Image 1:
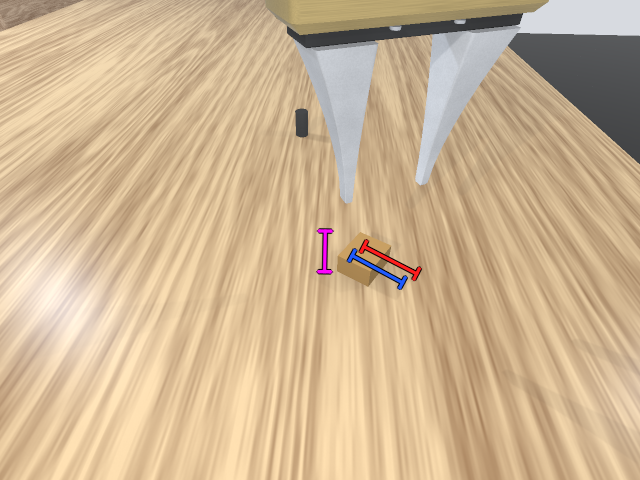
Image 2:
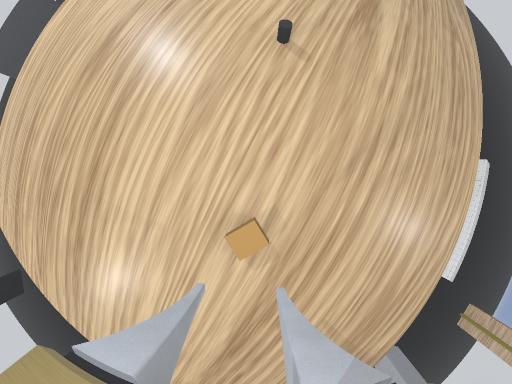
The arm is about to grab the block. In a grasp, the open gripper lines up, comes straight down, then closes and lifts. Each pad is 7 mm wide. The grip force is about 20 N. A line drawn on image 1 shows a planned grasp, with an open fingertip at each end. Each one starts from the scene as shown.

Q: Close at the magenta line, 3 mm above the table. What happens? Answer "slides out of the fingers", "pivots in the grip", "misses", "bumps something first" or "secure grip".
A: misses

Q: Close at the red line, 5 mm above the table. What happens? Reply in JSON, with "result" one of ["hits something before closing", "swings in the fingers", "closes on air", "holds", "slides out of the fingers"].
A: {"result": "hits something before closing"}
